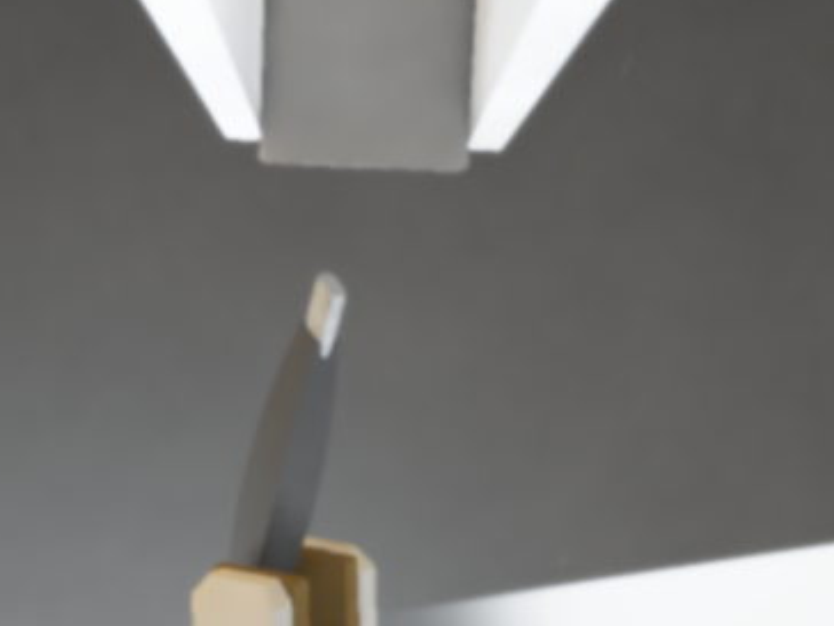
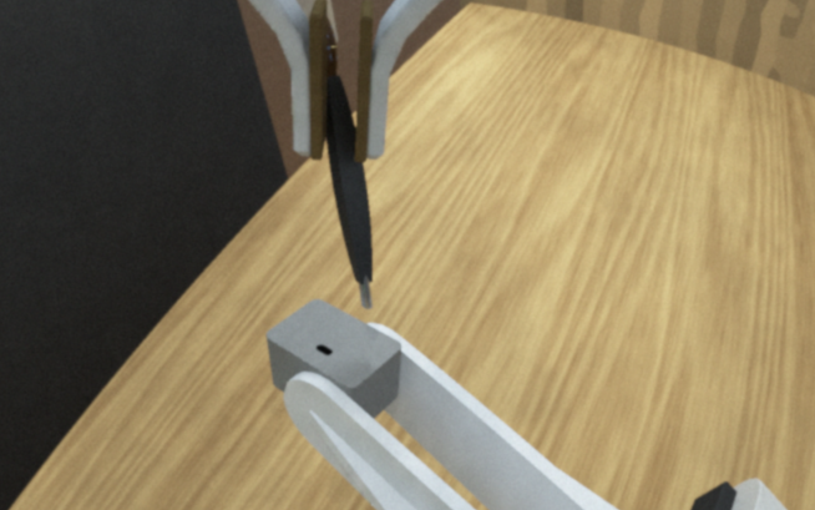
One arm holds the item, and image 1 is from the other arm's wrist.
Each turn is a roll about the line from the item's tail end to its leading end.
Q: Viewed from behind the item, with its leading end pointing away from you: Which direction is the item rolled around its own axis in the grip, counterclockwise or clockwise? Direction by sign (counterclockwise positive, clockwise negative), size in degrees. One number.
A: 20
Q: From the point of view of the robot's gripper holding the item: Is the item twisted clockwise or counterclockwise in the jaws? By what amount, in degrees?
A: Counterclockwise, 20°
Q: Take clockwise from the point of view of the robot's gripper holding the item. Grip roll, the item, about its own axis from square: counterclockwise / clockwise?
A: Counterclockwise
